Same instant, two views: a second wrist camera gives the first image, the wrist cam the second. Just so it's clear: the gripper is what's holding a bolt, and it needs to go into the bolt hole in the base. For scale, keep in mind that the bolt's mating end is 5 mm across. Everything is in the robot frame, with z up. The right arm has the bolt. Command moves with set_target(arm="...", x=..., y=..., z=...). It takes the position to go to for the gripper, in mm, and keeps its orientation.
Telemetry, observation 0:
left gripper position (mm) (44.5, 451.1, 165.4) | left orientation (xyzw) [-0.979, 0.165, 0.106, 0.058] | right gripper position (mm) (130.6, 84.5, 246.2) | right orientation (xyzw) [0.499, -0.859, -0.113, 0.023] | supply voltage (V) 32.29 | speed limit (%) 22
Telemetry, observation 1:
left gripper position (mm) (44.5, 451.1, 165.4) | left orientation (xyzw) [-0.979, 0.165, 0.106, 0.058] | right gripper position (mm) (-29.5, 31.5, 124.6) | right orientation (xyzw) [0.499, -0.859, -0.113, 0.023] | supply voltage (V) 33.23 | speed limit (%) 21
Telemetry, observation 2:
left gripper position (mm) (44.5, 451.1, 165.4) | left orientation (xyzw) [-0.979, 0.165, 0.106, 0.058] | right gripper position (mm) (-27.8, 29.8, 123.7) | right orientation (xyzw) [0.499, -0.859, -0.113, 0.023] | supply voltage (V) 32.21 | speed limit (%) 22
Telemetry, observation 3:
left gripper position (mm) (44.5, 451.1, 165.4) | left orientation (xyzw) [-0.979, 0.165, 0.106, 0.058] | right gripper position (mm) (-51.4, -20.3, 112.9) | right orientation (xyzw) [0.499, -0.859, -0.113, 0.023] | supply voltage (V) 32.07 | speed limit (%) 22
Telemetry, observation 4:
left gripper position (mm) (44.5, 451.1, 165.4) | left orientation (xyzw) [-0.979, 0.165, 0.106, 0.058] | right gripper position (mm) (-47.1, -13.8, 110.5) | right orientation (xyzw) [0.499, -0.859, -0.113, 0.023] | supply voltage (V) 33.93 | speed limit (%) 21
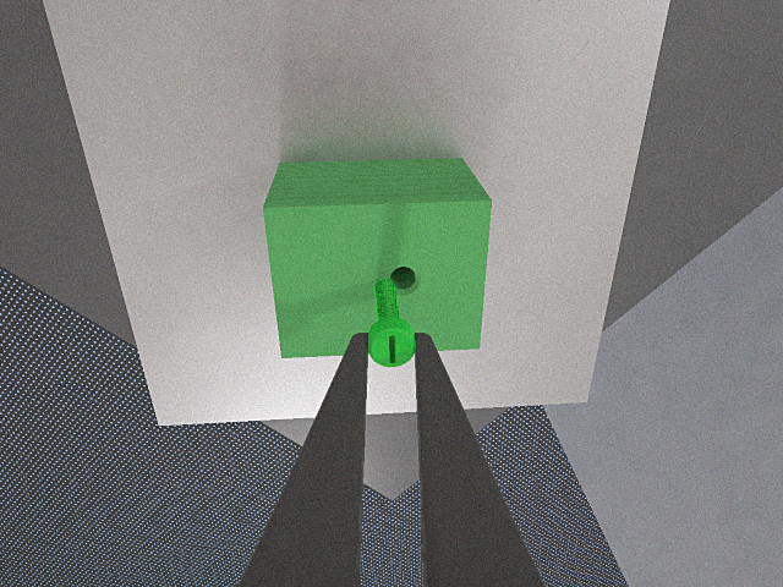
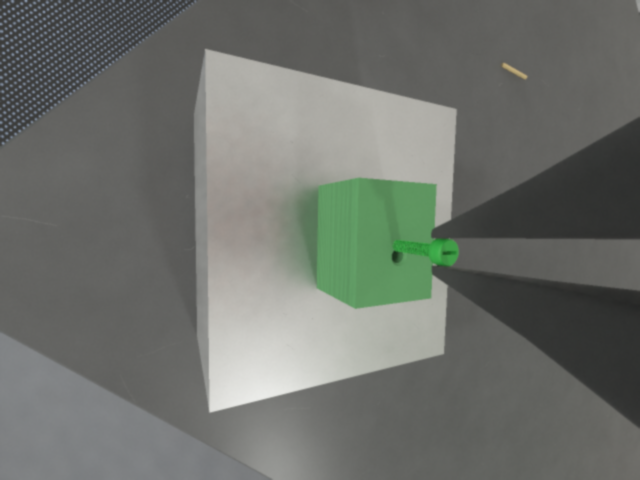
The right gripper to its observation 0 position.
set_target(arm="right", x=130.6, y=84.5, z=246.2)
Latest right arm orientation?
[0.499, -0.859, -0.113, 0.023]
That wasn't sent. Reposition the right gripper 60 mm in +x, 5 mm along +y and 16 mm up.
set_target(arm="right", x=12.9, y=-8.8, z=126.5)
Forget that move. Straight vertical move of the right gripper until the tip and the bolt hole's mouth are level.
set_target(arm="right", x=-47.1, y=-13.8, z=110.3)
